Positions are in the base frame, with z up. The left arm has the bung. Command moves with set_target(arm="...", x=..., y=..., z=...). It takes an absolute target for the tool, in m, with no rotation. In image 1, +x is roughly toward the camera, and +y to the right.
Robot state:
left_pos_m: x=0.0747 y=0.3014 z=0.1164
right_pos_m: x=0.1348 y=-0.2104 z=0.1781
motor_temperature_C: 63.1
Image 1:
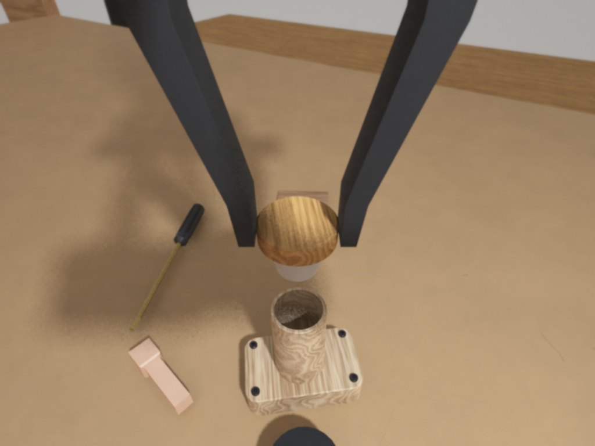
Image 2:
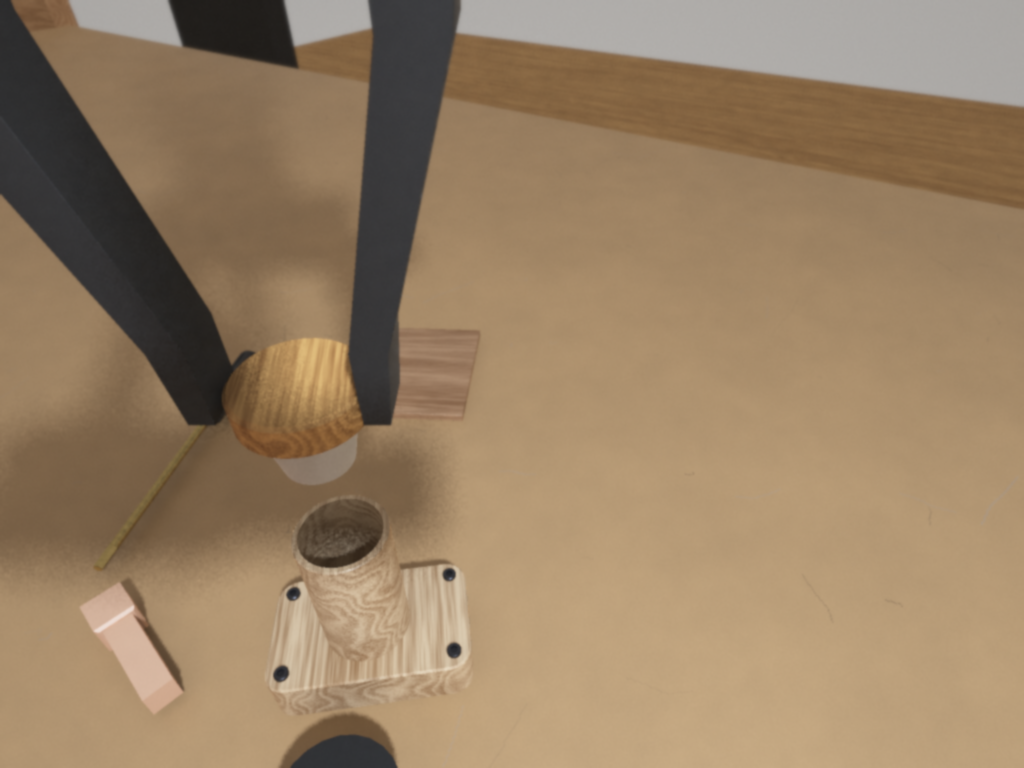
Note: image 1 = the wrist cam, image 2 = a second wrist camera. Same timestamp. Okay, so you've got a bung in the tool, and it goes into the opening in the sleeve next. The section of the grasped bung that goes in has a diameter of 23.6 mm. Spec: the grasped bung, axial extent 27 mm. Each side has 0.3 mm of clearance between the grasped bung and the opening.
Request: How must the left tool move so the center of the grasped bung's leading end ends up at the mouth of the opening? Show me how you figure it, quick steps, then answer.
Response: Now at x=0.0747 y=0.3014 z=0.1164
Move by x=0.0013 y=0.0002 z=-0.0292
x: 0.0747 + 0.0013 = 0.0760
y: 0.3014 + 0.0002 = 0.3016
z: 0.1164 - 0.0292 = 0.0872
Final answer: set_target(arm="left", x=0.0760, y=0.3016, z=0.0872)
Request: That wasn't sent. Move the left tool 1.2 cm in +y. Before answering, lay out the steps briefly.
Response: Now at x=0.0747 y=0.3014 z=0.1164
Move by x=0.0000 y=0.0120 z=0.0000
x: 0.0747 + 0.0000 = 0.0747
y: 0.3014 + 0.0120 = 0.3134
z: 0.1164 + 0.0000 = 0.1164
Final answer: set_target(arm="left", x=0.0747, y=0.3134, z=0.1164)
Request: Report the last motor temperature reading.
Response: 63.1 C
